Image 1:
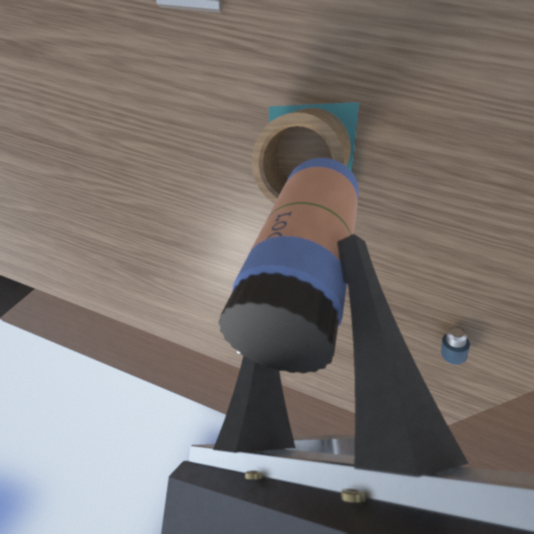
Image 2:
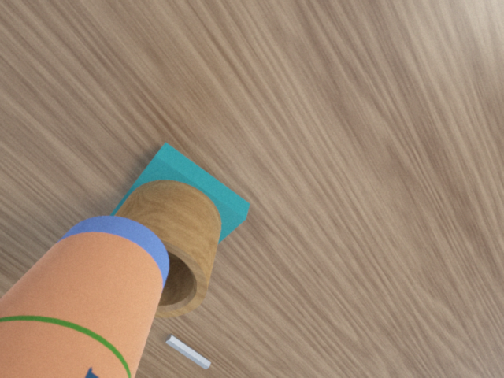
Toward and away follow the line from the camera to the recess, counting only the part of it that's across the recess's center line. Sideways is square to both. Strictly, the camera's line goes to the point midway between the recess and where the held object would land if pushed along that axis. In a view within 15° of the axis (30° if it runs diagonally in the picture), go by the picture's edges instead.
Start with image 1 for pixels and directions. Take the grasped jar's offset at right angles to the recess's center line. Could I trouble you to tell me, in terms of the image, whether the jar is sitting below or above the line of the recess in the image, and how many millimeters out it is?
Below, 10.6 mm
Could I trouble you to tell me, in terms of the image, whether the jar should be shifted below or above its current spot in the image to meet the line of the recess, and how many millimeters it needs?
Above, 10.6 mm
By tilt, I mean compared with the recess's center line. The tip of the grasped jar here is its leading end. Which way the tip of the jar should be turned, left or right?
It should be turned to the right.
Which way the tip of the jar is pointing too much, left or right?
It points too much to the left.
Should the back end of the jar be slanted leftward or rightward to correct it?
It should be slanted leftward.
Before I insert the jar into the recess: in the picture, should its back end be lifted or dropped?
Lifted
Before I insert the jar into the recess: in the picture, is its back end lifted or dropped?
Dropped
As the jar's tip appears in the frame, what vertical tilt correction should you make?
Tip tilted down
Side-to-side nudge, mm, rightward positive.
-16.7 mm
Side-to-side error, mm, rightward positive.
16.7 mm
